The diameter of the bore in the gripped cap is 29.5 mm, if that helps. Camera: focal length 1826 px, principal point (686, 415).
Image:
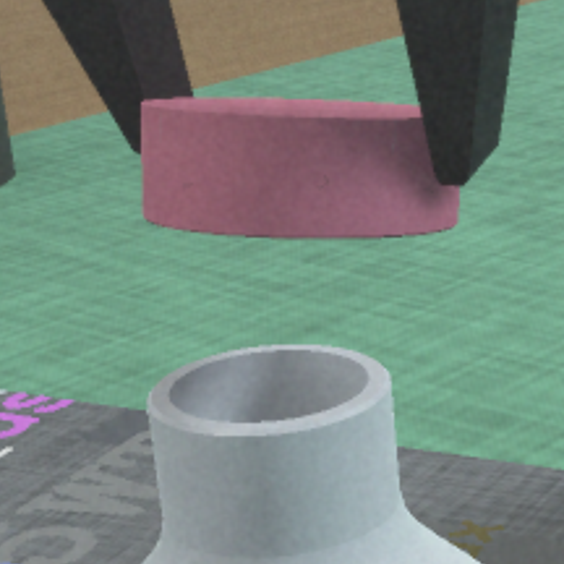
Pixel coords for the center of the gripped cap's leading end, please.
(303, 220)
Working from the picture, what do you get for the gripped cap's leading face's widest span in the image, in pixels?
314 px
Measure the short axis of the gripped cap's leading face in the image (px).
36 px
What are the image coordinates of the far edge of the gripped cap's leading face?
(297, 203)
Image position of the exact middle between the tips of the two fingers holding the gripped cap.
(315, 158)
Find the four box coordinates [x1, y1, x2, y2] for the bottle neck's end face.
[152, 344, 385, 429]
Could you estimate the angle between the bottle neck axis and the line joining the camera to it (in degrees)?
69°
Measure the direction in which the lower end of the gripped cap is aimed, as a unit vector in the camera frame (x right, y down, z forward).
[-0.04, 0.98, 0.21]
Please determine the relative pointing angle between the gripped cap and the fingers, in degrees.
25°
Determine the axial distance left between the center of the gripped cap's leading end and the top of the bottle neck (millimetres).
20.3 mm
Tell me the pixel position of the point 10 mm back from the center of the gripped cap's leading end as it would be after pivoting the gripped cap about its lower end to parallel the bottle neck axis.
(294, 130)
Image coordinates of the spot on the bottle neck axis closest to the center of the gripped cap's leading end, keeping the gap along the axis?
(251, 213)
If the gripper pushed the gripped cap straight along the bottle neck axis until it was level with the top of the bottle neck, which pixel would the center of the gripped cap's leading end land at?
(320, 392)
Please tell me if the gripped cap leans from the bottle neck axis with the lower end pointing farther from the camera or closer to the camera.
closer
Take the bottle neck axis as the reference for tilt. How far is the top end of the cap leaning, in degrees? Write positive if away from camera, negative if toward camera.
+9°
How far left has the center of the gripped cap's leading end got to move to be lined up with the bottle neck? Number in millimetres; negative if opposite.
5.5
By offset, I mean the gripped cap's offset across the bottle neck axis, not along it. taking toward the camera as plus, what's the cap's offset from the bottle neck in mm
+4.1 mm
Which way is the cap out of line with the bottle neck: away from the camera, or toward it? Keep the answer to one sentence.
It is out of line toward the camera.
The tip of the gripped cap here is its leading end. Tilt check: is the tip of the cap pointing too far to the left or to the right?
left
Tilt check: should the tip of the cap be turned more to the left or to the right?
right
